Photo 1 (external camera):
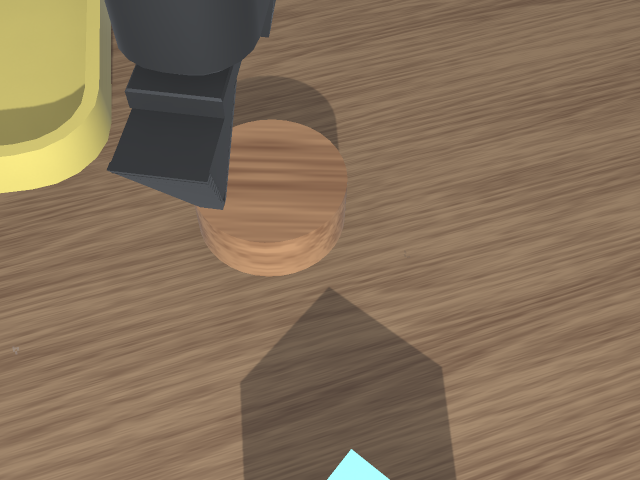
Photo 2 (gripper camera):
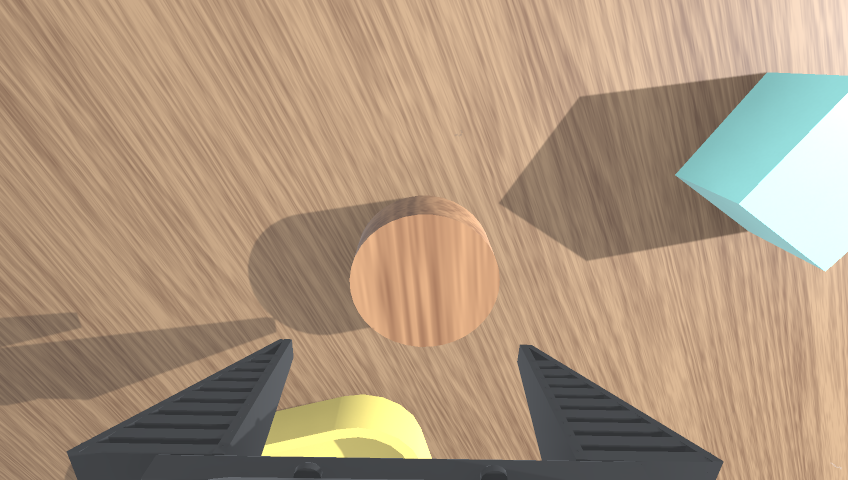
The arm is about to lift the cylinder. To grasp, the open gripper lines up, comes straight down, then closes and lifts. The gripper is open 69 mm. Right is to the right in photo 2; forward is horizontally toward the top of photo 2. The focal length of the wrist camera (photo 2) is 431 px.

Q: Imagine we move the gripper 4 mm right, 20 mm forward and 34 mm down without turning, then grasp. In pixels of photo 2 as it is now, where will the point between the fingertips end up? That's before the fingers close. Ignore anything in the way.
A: (417, 245)

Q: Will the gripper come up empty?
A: No.

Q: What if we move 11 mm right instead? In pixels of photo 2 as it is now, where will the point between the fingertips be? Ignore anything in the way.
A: (441, 350)

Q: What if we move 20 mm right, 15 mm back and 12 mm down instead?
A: (466, 363)

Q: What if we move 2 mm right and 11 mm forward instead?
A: (413, 321)

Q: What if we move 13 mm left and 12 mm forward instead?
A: (360, 316)
